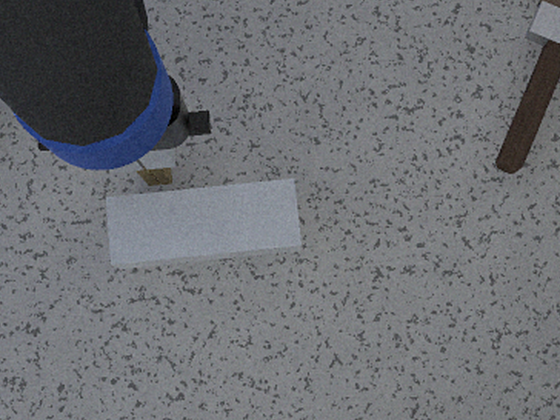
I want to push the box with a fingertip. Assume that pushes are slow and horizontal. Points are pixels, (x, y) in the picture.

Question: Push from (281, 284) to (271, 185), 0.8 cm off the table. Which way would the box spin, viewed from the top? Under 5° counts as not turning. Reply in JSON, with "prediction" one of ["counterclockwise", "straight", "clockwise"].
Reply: {"prediction": "counterclockwise"}
